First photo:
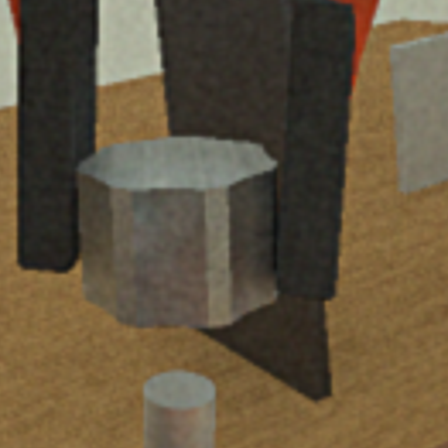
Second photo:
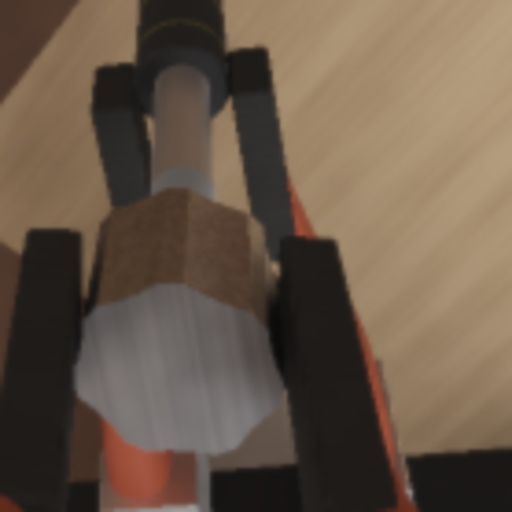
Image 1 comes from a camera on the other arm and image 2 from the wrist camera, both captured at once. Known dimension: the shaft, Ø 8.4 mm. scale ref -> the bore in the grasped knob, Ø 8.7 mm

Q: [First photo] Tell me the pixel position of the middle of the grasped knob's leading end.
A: (180, 288)
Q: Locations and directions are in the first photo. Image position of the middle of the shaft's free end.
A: (179, 389)
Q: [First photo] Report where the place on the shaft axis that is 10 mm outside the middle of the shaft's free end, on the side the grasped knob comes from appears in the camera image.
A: (181, 308)
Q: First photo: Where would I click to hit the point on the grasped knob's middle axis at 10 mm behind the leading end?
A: (177, 203)
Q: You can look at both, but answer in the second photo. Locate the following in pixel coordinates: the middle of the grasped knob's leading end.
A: (183, 266)
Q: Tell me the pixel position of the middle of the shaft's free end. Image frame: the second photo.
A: (182, 194)
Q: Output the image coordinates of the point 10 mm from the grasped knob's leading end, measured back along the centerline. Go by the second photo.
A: (178, 334)
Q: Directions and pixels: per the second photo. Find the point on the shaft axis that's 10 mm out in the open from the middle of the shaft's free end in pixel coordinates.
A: (183, 250)
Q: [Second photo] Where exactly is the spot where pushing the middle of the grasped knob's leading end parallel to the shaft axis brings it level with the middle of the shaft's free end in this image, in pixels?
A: (182, 194)
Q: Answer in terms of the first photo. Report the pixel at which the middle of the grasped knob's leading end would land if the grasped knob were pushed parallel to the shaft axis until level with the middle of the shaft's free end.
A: (179, 389)
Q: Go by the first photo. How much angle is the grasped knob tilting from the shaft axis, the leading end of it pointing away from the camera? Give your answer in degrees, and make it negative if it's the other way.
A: -1.0
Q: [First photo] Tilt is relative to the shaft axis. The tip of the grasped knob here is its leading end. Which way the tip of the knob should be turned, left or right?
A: It should be turned to the left.
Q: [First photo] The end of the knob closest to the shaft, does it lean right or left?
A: It leans right.
